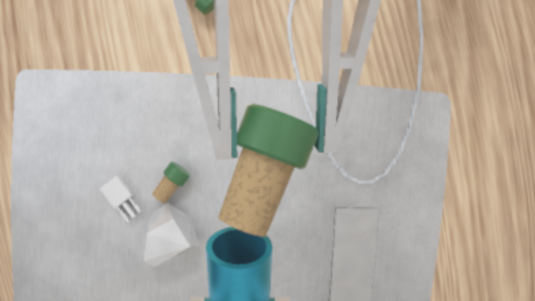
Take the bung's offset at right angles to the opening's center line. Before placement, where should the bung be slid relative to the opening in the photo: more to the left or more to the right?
It should be slid more to the left.

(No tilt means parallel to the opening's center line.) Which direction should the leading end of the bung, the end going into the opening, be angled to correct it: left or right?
right

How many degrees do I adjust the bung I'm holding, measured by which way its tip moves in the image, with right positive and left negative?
21°

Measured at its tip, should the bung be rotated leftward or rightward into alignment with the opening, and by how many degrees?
Rightward, 21°

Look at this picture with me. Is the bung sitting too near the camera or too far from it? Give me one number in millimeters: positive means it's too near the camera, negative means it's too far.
-2 mm

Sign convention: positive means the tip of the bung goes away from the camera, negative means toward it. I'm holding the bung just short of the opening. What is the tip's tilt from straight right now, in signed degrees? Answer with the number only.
-29
